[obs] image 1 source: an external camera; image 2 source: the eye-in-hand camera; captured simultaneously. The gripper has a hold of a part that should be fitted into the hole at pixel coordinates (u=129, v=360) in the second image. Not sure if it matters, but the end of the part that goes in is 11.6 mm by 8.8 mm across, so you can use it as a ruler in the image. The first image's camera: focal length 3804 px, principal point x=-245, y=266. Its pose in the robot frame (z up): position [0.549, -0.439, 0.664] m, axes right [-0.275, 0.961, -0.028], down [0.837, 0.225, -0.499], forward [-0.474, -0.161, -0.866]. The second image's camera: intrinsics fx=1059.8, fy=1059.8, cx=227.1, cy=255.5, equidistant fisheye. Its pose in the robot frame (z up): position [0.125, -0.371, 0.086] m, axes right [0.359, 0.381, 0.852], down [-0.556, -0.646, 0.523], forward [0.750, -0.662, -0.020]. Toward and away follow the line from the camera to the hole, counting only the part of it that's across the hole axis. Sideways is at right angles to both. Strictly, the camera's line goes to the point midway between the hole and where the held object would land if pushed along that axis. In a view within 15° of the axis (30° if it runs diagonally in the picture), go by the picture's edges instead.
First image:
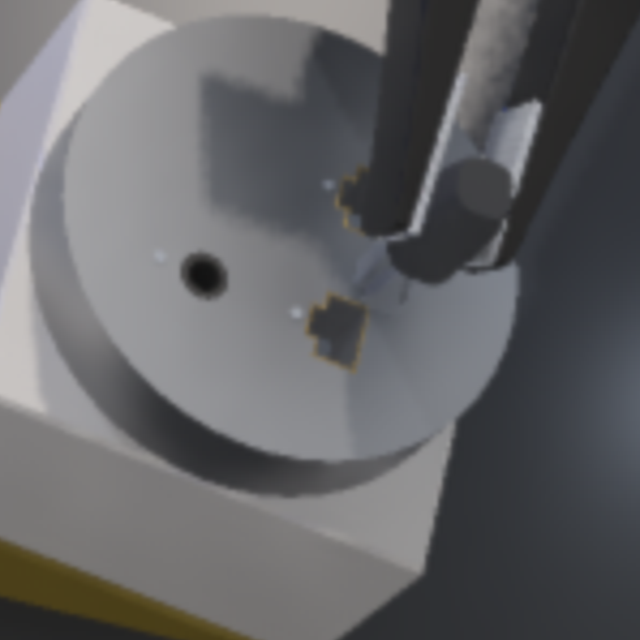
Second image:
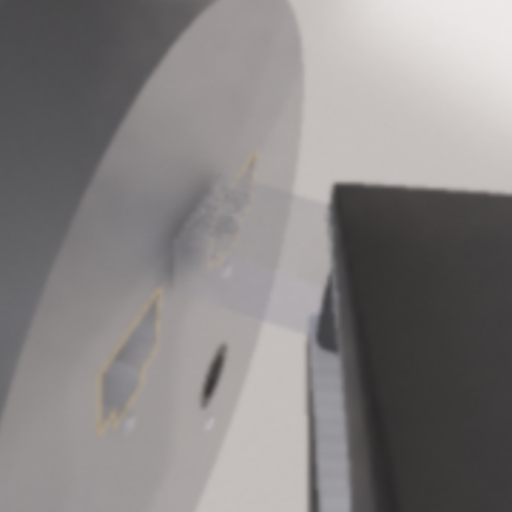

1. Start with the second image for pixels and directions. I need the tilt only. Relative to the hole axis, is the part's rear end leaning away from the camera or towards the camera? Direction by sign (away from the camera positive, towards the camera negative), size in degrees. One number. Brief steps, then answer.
If it were straight, the part would be seen about 75° from end-on
It's seen about 74° from end-on
Its rear end leans 75 - 74 = 1° towards the camera, so its tip points away from the camera
So: -1
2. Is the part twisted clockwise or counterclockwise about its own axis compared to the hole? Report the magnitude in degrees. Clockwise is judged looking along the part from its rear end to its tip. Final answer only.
Counterclockwise, 3 degrees
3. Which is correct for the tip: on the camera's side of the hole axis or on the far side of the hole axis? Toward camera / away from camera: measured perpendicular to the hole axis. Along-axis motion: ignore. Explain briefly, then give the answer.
The second image: tip at x=195, y=230, hole at x=129, y=360
The first image: tip at x=383, y=283, hole at x=371, y=203
Let g be the gap along the axis, d the offset away from the second image's camera, and s the offset downward in the second image
s ≈ -13.8 mm
In the second image it looks 1.9 mm out along the axis: 0.96 g + 0.28 d + 0.02 s = 1.9
In the first image it looks -8.4 mm out along the axis: 0.59 g - 0.78 d + 0.23 s = -8.4
Solving: g = 0.3 mm, d = 6.9 mm
So: Far side
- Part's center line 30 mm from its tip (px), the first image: x=459, y=211
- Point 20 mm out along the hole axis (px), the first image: x=420, y=155
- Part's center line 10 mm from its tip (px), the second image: x=290, y=259
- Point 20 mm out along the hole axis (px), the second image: x=334, y=430
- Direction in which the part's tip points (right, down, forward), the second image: [-0.93, -0.29, 0.24]
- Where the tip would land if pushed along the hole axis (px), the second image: x=193, y=229
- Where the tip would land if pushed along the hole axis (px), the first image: x=383, y=283
